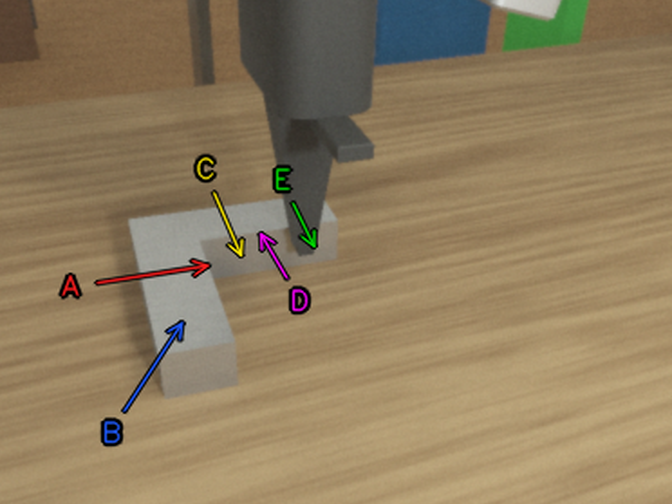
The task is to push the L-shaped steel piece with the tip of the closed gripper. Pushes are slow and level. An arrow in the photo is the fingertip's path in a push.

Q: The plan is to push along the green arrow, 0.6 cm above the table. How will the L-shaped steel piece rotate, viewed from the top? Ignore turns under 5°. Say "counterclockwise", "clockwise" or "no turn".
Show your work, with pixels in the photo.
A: The push goes from (292, 202) to (314, 246).
In the photo, it goes mostly down.
The center of mass is at (213, 270). Projected to the push's height, it's at (214, 278).
The push's line passes right of the center of mass.
Pushing down, right of the center of mass, turns it clockwise.
Answer: clockwise
